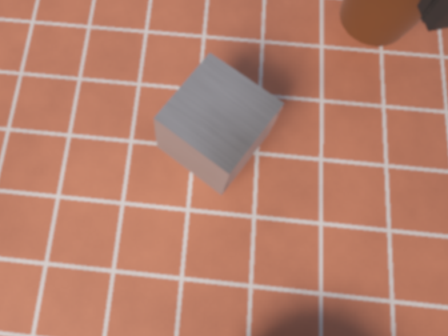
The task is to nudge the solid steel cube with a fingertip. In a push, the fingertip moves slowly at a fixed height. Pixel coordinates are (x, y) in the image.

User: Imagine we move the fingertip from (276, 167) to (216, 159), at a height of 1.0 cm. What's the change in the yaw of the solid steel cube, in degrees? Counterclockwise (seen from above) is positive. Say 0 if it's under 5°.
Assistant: -31
